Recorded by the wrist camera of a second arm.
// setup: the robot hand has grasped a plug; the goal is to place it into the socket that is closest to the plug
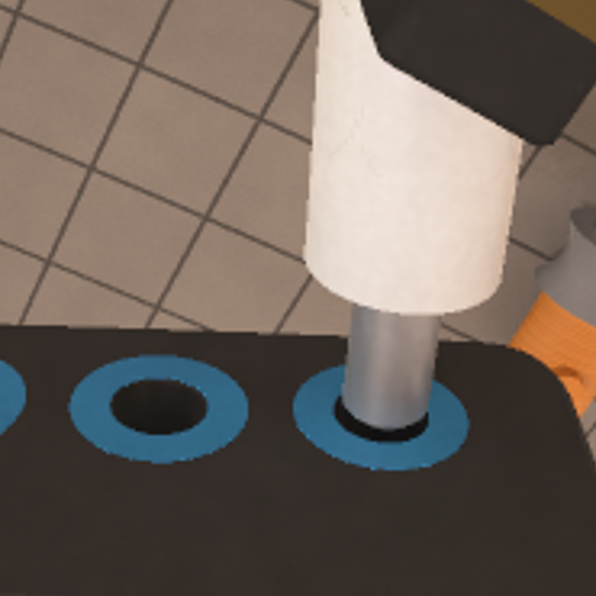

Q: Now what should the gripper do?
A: It's lined up and straight, so slide it straight in.
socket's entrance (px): (381, 414)
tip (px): (383, 411)
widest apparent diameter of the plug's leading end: 60 px
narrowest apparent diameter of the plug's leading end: 35 px
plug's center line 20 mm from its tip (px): (419, 121)
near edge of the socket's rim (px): (376, 442)
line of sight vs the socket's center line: 54°
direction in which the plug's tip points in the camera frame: [0.01, 0.79, 0.61]
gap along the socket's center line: 0.4 mm
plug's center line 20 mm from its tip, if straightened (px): (423, 120)
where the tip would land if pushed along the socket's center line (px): (383, 416)
